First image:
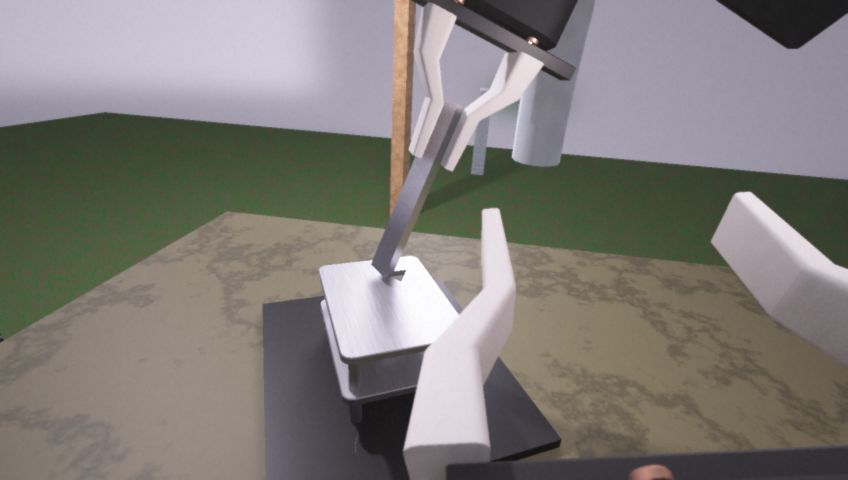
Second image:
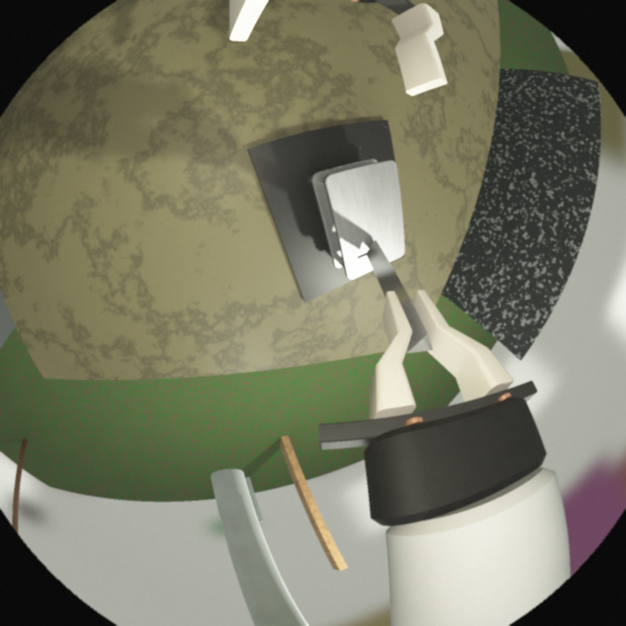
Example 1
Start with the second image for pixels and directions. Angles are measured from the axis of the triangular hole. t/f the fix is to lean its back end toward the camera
false
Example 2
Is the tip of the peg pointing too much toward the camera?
No
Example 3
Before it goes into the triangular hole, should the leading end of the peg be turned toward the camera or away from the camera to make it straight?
toward
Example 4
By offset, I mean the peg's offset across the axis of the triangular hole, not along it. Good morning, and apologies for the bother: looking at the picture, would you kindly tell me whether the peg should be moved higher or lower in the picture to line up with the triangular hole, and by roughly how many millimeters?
Lower, by 5 mm
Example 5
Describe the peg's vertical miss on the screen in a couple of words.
Too far up
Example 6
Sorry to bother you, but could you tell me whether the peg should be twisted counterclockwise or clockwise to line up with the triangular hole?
Counterclockwise
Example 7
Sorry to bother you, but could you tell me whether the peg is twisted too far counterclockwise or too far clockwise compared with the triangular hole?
Clockwise
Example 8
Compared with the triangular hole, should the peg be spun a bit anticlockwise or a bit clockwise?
anticlockwise
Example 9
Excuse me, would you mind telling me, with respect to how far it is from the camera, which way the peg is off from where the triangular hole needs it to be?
Too far from the camera
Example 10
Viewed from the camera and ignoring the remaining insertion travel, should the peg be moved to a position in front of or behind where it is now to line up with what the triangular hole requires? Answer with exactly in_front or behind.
in_front
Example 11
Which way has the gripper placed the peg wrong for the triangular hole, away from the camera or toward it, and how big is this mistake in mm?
Away from the camera, 5 mm.
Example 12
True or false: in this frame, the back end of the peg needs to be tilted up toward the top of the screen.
True
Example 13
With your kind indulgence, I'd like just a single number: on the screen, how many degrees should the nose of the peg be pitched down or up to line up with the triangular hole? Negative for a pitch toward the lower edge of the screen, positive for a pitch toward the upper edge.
-15°
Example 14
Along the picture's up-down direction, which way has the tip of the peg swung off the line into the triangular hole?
Upward
